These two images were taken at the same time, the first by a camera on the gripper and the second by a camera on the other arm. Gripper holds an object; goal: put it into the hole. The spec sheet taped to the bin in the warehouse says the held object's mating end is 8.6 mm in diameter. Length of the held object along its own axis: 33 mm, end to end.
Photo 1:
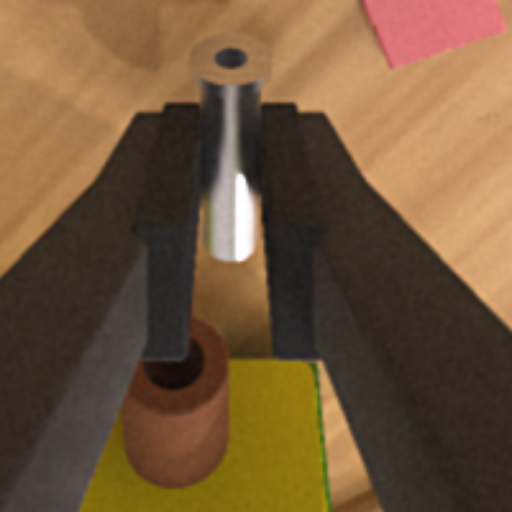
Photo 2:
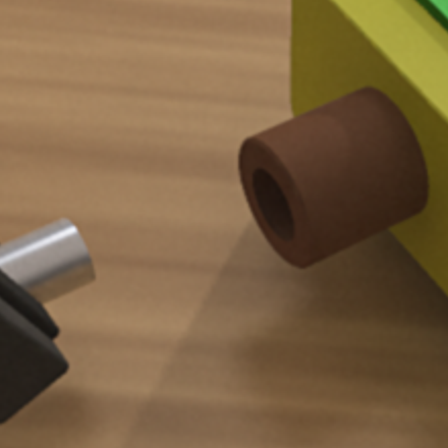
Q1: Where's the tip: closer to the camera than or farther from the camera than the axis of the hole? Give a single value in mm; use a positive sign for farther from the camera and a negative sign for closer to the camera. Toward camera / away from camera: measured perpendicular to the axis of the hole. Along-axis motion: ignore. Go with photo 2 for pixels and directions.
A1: +8.0
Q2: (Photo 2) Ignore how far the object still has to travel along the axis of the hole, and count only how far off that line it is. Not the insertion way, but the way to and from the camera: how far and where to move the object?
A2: 8.0 mm closer to the camera
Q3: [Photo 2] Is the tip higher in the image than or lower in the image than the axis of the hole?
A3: Higher
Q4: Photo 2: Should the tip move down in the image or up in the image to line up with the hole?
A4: Down
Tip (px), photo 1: x=229, y=237
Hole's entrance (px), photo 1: x=174, y=361
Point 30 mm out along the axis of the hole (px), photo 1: x=169, y=216
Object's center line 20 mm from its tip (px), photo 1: x=230, y=132
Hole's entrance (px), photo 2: x=273, y=205
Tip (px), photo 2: x=78, y=250
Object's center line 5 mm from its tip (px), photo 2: x=41, y=266
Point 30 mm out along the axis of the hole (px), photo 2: x=53, y=306
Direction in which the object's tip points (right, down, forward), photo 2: [0.82, -0.44, 0.36]
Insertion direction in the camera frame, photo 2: [0.82, -0.44, 0.36]
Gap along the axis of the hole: 22.6 mm
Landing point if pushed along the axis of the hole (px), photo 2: x=237, y=179
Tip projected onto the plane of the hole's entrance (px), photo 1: x=229, y=342
